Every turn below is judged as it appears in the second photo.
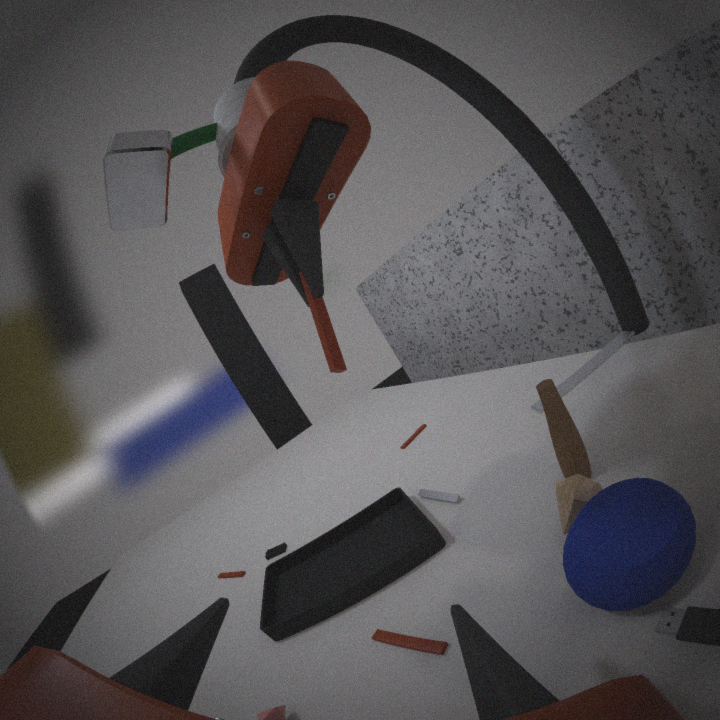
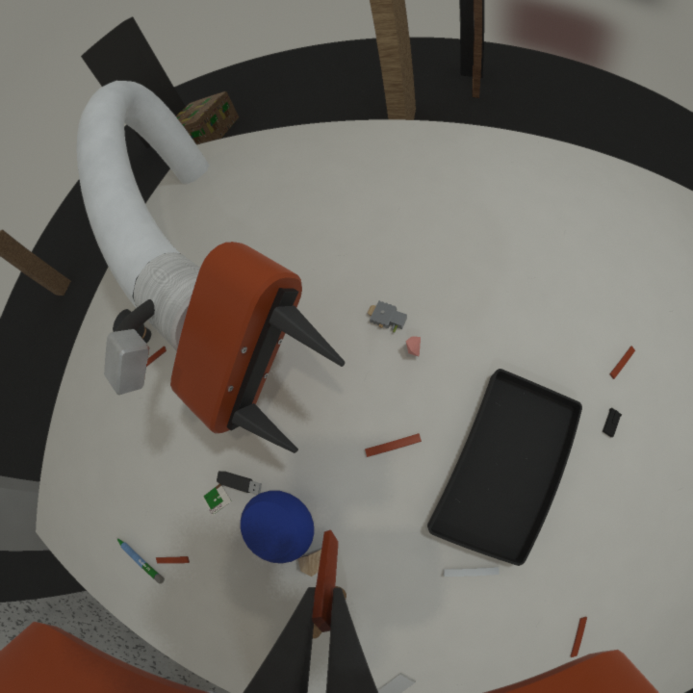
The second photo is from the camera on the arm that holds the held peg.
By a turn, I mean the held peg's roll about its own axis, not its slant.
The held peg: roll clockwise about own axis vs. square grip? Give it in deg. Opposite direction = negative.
-25
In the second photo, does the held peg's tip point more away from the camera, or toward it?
away
